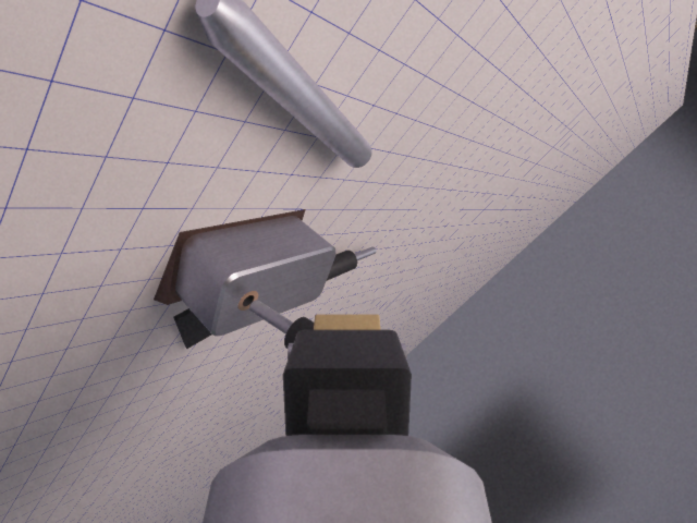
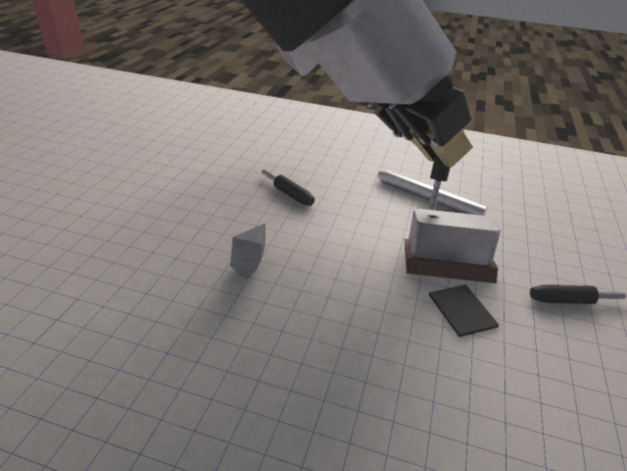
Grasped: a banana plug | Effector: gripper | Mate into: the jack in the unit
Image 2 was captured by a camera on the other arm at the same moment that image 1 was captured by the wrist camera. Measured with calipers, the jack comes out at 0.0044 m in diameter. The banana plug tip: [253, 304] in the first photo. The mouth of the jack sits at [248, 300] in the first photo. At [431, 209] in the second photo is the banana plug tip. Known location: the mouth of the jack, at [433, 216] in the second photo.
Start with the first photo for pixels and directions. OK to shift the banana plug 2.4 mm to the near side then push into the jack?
No. That move goes the wrong way. Tilt the banana plug's rear end 10 deg left and 4 deg to the far side, pivoting on its leading end. Move the banana plug 2.4 mm to the far side. Then slide it straight in.
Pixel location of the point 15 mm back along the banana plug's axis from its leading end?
[289, 328]
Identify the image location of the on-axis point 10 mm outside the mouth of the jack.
[268, 320]
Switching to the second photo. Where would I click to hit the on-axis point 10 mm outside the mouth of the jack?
[436, 201]
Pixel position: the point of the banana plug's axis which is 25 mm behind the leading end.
[441, 168]
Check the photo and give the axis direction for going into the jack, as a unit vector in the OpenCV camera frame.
[-0.08, 0.91, 0.40]
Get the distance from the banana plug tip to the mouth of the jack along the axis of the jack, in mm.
3.8 mm
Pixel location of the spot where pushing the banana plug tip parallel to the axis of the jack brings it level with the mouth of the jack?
[430, 215]
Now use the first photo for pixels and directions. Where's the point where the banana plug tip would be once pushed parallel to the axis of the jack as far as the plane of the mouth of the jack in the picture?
[245, 297]
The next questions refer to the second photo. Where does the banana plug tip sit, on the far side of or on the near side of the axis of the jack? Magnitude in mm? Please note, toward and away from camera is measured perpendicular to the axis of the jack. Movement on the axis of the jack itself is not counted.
Far side, 1.5 mm
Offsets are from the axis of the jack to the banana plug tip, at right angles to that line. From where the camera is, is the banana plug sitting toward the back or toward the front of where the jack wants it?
back
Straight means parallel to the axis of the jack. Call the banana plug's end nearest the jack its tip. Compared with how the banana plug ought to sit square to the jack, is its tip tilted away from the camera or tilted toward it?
Toward it
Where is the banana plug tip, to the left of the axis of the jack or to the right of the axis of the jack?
Left
